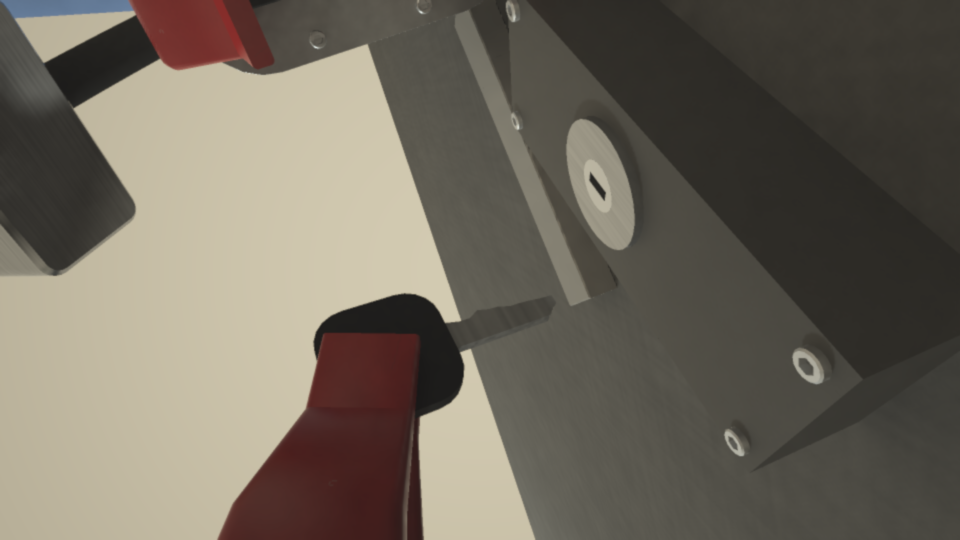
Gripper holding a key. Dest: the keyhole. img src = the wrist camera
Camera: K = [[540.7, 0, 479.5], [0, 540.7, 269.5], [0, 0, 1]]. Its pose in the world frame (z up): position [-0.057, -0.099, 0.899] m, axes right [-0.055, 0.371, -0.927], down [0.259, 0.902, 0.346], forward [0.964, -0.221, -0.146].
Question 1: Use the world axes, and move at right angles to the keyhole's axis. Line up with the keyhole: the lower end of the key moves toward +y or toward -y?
-y
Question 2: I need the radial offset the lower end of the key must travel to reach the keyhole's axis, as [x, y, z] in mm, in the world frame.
[-1.0, -21.1, 0.0]
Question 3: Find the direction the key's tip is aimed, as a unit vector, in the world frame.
[0.21, 0.01, -0.98]
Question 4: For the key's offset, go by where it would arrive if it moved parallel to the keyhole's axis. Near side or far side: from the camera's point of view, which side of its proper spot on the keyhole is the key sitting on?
Near side
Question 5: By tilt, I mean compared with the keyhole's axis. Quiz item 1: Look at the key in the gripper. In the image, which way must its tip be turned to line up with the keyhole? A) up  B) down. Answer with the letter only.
A
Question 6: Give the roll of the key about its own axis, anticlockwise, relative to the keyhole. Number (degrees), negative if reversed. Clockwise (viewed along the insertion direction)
-1
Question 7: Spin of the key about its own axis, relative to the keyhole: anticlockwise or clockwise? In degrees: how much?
1 degree clockwise
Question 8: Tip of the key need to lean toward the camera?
Yes
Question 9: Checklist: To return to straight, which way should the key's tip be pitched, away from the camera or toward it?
The tip should be pitched 12° toward the camera.
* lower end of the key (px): (552, 301)
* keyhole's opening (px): (597, 186)
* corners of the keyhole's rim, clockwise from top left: (590, 171), (606, 192), (604, 201), (589, 180)
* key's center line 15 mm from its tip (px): (491, 322)
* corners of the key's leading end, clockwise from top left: (551, 295), (556, 302), (553, 308), (549, 301)
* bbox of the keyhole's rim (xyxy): [589, 171, 606, 201]
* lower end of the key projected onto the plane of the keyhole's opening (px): (635, 269)
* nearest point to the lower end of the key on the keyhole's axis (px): (516, 215)
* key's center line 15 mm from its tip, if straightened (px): (489, 326)
